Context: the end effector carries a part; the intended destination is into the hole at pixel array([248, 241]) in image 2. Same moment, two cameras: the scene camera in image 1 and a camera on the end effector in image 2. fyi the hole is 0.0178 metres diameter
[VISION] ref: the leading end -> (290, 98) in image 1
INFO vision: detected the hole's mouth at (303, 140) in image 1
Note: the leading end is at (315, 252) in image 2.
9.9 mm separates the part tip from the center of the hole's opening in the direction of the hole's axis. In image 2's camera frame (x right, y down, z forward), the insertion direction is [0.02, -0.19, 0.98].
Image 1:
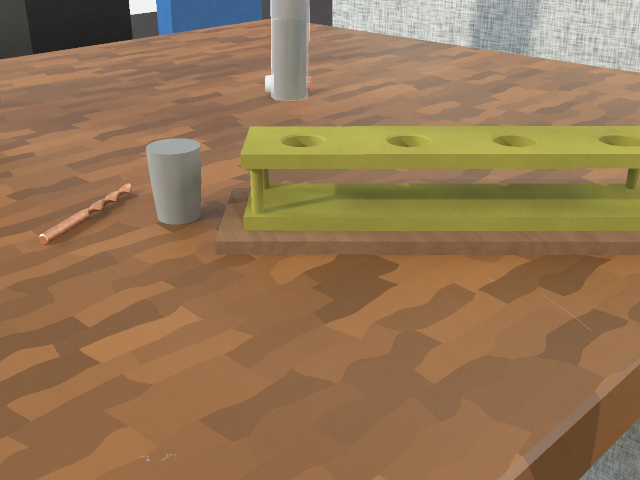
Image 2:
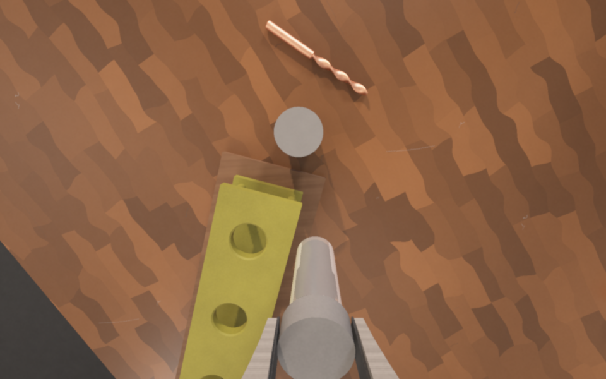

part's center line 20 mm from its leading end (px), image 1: (290, 53)
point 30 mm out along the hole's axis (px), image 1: (301, 68)
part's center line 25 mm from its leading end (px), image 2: (315, 280)
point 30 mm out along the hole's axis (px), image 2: (233, 269)
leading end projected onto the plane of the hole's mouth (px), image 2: (314, 244)
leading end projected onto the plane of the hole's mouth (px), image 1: (290, 119)

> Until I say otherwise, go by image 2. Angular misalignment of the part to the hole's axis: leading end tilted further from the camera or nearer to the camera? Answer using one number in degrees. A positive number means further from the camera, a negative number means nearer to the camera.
-1

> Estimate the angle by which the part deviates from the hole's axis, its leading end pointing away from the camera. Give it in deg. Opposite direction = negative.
-1

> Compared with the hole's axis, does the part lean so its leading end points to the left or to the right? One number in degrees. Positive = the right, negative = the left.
1

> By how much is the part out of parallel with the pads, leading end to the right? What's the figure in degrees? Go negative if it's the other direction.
2
